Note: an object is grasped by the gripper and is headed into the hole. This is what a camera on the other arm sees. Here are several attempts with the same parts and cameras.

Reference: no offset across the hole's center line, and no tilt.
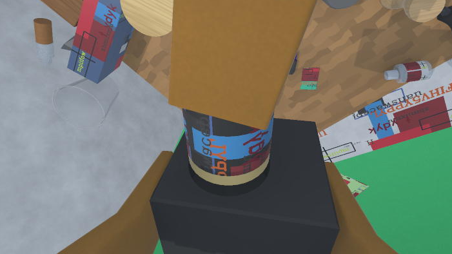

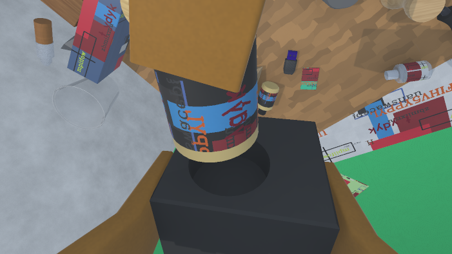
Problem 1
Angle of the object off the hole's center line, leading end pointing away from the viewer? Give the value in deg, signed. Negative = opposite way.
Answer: 0
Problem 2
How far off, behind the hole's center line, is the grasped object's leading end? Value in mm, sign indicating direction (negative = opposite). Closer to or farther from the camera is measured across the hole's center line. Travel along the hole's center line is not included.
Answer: 0

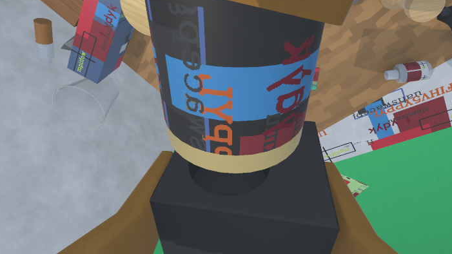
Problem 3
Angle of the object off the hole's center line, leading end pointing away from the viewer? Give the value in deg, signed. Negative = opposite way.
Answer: 0
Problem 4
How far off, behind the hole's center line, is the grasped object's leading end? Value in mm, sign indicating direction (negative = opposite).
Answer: -18

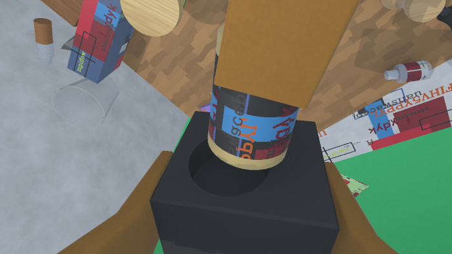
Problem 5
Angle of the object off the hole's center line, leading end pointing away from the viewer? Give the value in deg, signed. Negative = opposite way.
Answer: -4
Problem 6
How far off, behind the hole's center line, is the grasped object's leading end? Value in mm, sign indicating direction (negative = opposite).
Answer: 3
